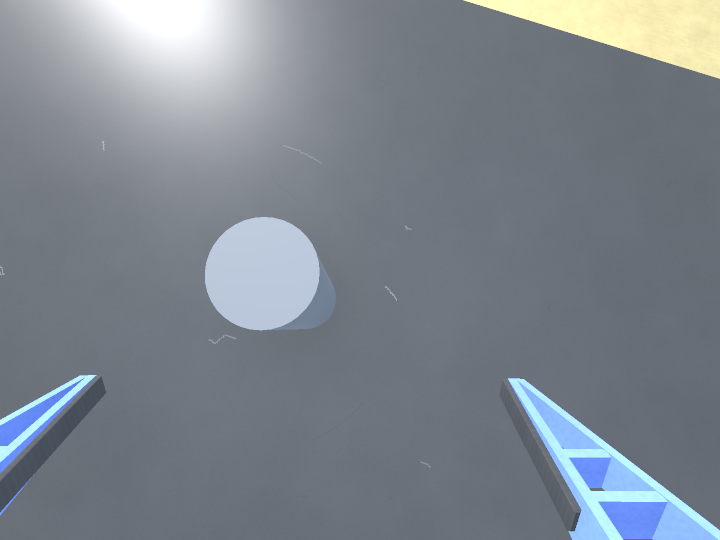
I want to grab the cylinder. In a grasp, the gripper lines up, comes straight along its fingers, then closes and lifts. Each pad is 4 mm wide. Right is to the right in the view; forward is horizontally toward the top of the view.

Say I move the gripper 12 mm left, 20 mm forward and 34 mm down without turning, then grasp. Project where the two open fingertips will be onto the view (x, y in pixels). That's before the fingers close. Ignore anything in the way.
(139, 295) and (413, 298)

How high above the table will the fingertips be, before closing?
47 mm

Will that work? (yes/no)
yes
